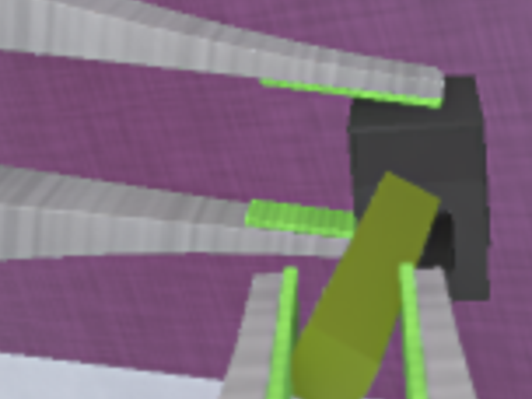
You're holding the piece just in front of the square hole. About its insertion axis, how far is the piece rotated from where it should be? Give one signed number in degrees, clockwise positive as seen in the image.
+29°

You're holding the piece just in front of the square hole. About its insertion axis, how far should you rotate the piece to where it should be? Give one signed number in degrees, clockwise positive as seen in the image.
-29°

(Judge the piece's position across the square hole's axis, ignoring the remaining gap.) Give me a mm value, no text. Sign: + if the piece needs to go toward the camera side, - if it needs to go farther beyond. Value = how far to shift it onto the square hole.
-8

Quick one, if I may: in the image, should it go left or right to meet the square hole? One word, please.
right

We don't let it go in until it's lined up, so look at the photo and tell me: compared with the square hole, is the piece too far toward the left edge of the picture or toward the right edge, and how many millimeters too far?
Toward the left edge, 2 mm

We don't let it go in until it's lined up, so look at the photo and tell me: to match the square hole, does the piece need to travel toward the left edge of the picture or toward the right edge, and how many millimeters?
Toward the right edge, 2 mm

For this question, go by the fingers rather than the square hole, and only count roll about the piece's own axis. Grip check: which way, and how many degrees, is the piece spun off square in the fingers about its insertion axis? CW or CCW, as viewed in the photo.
CW 26°

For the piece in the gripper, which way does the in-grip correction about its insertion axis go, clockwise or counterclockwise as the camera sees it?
counterclockwise

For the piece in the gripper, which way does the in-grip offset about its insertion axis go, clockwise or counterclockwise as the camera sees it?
clockwise

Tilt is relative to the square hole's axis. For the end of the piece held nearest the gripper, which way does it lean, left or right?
left

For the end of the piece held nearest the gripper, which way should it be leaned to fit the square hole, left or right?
right
